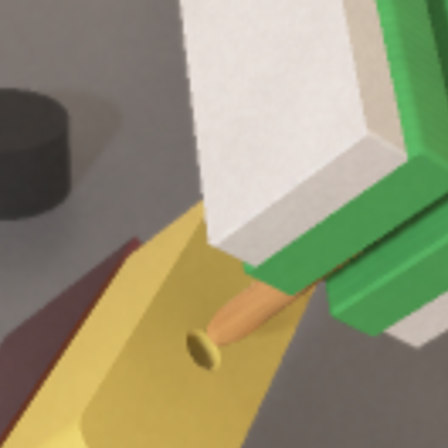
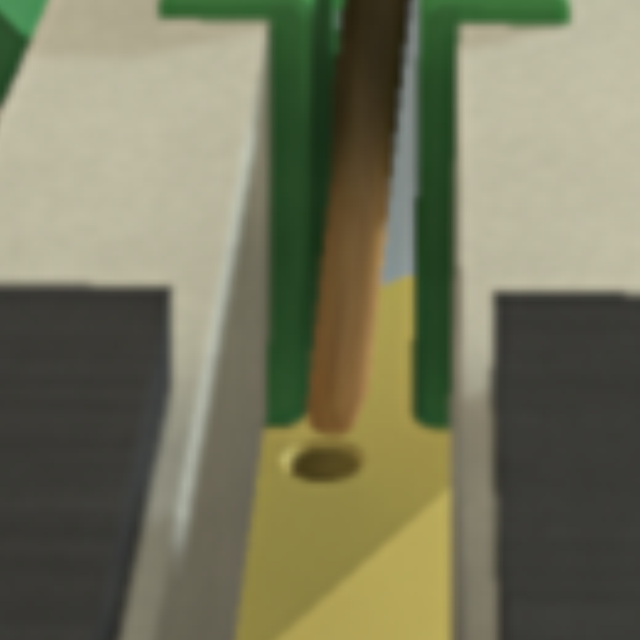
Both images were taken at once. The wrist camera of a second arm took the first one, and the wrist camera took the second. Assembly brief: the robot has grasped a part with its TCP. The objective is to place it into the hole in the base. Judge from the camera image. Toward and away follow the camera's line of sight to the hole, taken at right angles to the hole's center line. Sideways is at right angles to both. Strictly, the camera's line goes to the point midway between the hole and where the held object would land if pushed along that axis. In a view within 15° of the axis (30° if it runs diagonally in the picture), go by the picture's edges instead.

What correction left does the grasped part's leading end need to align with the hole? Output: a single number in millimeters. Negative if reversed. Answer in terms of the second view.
0

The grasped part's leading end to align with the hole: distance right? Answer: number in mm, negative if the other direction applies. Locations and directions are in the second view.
0

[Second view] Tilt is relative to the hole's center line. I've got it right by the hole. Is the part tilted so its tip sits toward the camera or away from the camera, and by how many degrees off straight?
Tip toward the camera, 1.5°

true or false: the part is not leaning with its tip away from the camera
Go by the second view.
true
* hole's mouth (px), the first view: (203, 350)
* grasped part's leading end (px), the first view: (216, 335)
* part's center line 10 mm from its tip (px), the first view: (272, 292)
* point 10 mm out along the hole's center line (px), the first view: (264, 309)
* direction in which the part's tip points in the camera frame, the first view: [-0.63, 0.41, 0.66]
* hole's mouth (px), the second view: (324, 459)
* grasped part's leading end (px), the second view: (331, 424)
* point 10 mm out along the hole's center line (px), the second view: (325, 315)
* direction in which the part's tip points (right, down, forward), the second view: [-0.11, 0.97, 0.20]
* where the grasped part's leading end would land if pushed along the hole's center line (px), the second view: (330, 463)
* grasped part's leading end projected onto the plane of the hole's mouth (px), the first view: (200, 346)
